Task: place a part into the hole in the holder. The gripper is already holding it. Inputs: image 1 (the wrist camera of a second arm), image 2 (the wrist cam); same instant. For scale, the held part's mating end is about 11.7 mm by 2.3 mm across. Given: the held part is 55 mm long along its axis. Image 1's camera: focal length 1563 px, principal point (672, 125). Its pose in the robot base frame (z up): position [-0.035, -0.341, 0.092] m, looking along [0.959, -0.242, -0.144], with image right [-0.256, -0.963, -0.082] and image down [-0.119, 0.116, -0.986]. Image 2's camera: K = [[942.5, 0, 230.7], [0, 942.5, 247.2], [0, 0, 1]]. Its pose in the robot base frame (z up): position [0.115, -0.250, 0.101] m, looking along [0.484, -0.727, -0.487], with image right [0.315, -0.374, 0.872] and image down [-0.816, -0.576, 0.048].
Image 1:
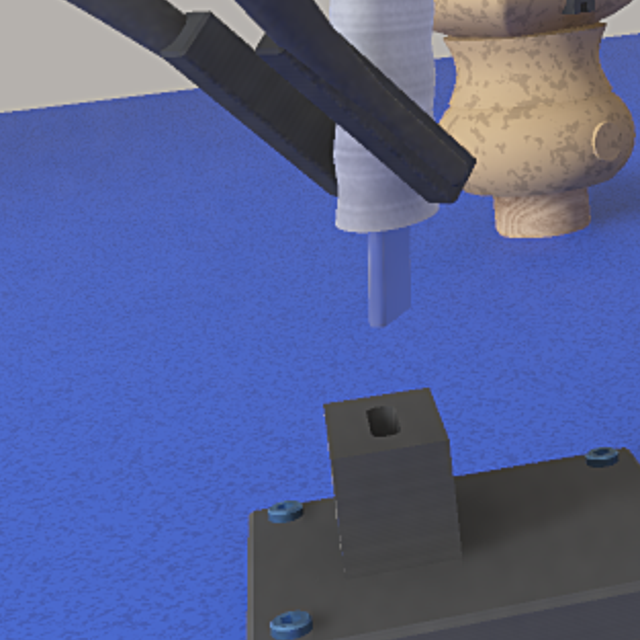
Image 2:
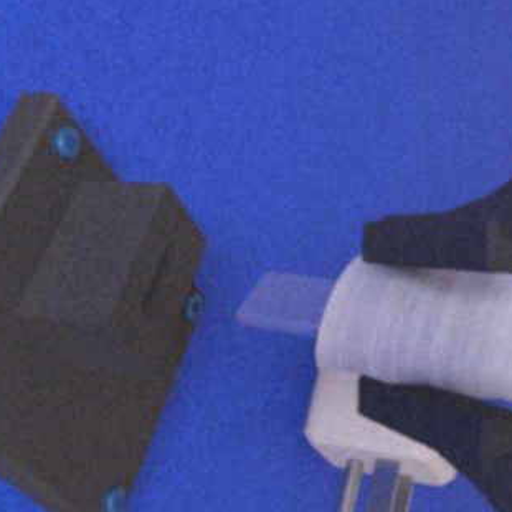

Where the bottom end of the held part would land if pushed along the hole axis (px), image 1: (402, 418)

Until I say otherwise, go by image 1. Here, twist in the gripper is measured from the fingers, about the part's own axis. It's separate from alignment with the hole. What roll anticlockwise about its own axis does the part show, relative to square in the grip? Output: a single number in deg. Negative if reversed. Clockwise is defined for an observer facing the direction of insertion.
31

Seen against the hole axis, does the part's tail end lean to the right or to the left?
Right

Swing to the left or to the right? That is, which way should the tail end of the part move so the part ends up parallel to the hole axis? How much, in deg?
5° left
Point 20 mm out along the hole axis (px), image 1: (367, 278)
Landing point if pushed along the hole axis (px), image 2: (168, 289)

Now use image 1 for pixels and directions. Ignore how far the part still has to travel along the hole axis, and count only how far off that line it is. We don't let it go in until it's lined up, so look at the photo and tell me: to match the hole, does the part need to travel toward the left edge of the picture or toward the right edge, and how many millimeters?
Toward the left edge, 2.6 mm

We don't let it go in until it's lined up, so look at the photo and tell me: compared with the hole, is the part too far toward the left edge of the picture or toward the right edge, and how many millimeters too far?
Toward the right edge, 2.6 mm
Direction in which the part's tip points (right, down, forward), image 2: [-0.89, -0.11, 0.44]
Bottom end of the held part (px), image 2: (253, 296)

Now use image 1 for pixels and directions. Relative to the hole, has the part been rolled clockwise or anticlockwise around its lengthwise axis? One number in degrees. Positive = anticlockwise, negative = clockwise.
-25
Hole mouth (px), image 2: (161, 280)
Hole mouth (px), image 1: (383, 420)
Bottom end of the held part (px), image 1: (390, 316)
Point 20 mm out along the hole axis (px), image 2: (283, 289)
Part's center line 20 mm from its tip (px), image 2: (389, 317)

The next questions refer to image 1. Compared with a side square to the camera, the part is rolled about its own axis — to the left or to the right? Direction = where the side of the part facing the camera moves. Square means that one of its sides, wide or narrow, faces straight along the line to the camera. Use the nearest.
Left
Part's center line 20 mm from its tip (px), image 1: (387, 170)

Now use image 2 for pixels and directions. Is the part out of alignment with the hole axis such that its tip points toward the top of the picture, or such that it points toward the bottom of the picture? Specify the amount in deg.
3° up

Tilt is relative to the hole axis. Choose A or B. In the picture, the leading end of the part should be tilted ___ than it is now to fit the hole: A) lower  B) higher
A

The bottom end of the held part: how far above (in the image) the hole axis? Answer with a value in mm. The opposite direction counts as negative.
-1.4

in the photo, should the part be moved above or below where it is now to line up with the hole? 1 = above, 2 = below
1
